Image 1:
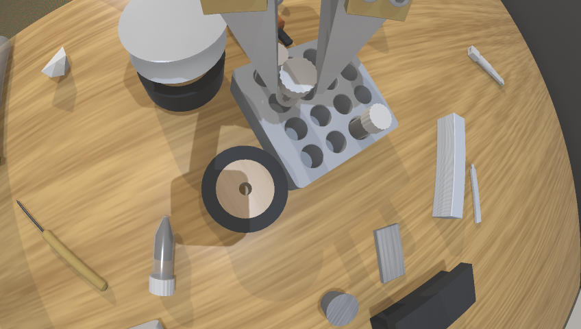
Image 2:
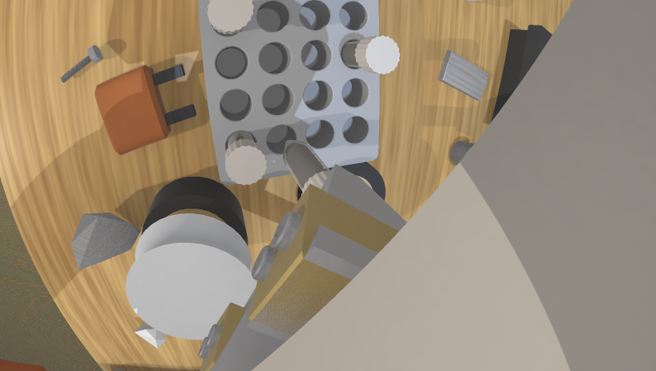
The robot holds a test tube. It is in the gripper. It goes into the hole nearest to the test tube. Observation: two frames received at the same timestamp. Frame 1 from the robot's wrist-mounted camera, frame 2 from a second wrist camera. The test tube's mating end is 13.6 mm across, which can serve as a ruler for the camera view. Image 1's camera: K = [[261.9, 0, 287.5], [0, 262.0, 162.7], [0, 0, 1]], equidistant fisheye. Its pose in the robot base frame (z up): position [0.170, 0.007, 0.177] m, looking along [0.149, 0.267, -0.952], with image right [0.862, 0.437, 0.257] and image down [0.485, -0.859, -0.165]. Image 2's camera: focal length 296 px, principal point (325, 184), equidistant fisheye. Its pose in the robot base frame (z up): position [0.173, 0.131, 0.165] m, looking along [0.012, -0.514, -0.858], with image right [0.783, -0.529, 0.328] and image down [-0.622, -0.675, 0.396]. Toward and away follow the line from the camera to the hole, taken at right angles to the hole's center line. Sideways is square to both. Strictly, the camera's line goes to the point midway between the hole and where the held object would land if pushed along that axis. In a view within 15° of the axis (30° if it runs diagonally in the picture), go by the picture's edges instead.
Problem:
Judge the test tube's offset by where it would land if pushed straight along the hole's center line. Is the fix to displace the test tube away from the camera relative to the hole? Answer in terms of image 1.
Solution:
Yes
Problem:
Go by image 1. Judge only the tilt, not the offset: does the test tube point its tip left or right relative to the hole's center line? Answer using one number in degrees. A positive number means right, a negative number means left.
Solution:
1
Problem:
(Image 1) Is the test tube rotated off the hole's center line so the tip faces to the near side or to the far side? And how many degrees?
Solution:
13° to the far side
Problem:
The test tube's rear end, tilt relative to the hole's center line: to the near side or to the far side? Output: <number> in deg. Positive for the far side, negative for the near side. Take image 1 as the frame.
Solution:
-13
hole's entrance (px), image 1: (280, 101)
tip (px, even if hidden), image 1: (284, 100)
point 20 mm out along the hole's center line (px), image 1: (288, 88)
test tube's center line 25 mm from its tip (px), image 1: (290, 89)
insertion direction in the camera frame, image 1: [-0.26, 0.17, 0.95]
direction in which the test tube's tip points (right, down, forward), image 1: [-0.13, -0.01, 0.99]
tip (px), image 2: (288, 142)
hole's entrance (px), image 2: (281, 140)
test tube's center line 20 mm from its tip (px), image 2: (303, 163)
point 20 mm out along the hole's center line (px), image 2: (290, 151)
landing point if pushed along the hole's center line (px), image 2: (285, 139)
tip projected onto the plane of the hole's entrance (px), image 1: (282, 104)
